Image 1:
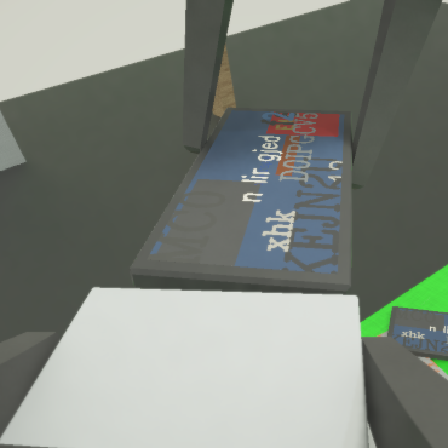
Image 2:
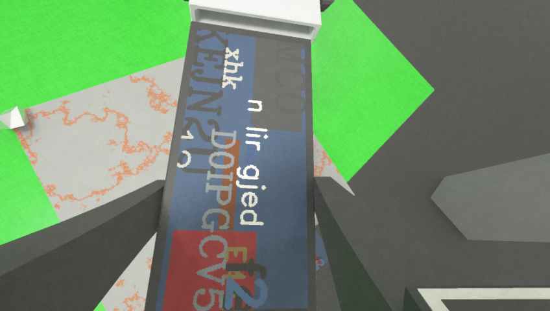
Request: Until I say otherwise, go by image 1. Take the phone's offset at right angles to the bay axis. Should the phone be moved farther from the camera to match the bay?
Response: Yes
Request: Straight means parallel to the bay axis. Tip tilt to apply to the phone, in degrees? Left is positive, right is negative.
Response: -2°
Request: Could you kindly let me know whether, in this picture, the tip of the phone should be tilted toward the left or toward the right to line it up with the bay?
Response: The tip should be tilted toward the right.
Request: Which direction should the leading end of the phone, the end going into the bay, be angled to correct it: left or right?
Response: right
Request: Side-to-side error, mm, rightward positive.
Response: 2 mm
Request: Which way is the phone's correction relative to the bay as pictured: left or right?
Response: Left
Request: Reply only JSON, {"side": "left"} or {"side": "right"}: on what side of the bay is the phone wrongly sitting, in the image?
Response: {"side": "right"}
